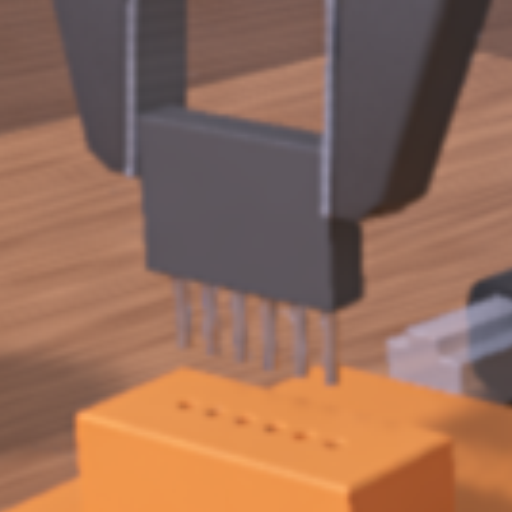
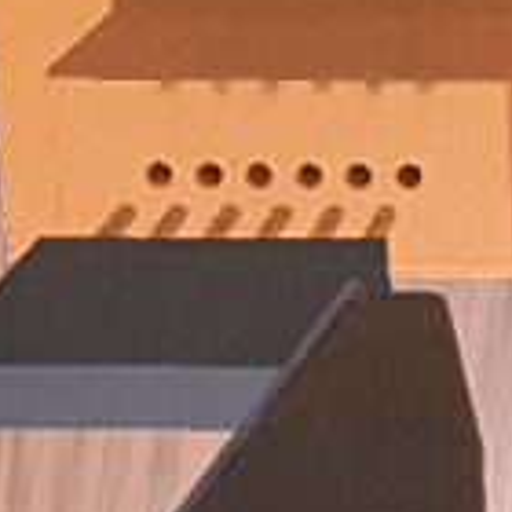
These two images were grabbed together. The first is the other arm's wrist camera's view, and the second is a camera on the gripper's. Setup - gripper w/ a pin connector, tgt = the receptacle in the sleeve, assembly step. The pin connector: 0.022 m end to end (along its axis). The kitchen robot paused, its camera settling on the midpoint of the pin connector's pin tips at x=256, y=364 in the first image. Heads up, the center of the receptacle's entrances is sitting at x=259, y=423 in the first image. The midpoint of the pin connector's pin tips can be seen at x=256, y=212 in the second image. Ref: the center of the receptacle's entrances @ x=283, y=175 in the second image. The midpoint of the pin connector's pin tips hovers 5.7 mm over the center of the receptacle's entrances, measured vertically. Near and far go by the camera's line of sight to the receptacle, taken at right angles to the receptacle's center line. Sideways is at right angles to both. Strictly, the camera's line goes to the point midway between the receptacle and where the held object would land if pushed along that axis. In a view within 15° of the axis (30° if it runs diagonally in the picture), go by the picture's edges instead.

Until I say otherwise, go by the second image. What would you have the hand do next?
It's lined up and straight, so guide it straight in.
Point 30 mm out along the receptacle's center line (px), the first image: x=242, y=105
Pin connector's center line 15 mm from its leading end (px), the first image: x=248, y=206
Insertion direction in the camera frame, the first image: [0.06, 0.96, 0.28]
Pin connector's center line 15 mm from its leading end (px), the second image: x=173, y=329
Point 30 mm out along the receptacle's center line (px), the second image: x=109, y=416
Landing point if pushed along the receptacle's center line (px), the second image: x=284, y=175
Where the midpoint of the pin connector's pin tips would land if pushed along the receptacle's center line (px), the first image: x=260, y=423
